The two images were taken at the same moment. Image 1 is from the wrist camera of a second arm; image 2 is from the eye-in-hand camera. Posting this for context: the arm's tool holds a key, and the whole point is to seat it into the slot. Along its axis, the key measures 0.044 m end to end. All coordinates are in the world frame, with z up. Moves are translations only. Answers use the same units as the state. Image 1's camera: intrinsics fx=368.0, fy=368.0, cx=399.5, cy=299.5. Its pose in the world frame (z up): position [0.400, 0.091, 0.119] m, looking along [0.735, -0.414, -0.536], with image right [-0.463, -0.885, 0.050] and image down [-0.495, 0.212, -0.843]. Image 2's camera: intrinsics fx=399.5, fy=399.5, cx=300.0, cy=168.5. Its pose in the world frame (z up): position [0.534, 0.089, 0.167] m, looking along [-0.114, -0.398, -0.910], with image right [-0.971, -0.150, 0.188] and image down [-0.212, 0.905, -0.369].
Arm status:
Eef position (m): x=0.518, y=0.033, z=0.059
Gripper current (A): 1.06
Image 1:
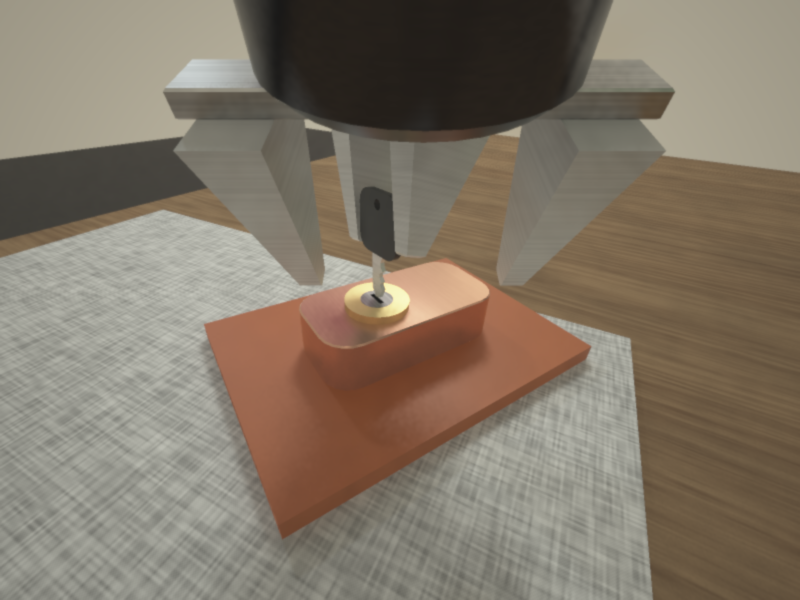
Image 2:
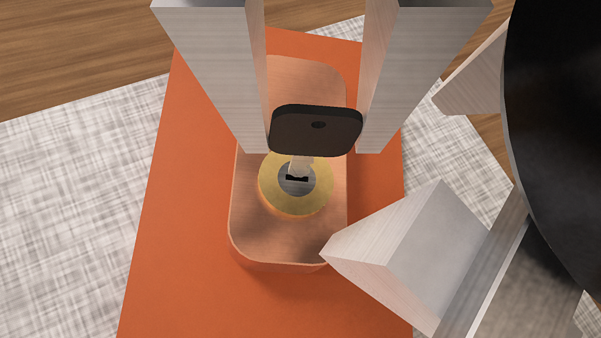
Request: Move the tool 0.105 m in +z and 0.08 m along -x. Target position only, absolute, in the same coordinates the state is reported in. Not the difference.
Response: x=0.438, y=0.033, z=0.164

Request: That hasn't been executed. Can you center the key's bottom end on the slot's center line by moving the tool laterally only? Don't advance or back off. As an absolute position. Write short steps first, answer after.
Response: Now at x=0.518, y=0.033, z=0.059
Move by x=0.000, y=0.001, z=0.000
x: 0.518 + 0.000 = 0.518
y: 0.033 + 0.001 = 0.034
z: 0.059 + 0.000 = 0.059
Final answer: x=0.518, y=0.034, z=0.059
